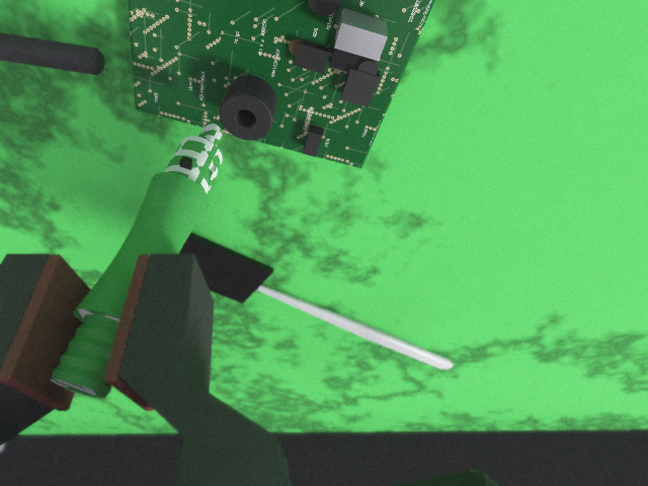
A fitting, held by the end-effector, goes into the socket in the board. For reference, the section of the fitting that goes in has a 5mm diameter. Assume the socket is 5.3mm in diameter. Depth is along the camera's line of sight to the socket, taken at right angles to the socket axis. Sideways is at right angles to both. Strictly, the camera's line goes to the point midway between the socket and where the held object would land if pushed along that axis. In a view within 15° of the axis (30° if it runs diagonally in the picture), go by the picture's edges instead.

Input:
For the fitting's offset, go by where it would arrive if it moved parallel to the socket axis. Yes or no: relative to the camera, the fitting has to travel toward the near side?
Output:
Yes
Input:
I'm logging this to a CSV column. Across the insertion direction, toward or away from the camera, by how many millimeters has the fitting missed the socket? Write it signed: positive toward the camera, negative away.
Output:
-5.1
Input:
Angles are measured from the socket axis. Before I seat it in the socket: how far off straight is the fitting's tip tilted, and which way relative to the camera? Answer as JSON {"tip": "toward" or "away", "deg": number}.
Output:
{"tip": "toward", "deg": 10}
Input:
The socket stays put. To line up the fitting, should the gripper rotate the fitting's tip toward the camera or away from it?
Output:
Rotate the tip 10° away from the camera.
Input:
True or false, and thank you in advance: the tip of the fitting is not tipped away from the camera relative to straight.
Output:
True
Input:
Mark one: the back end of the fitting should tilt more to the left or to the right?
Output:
right
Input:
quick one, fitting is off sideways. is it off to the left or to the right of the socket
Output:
to the left
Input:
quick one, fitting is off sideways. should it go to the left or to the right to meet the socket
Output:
to the right
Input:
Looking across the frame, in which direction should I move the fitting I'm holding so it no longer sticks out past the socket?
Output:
To the right.
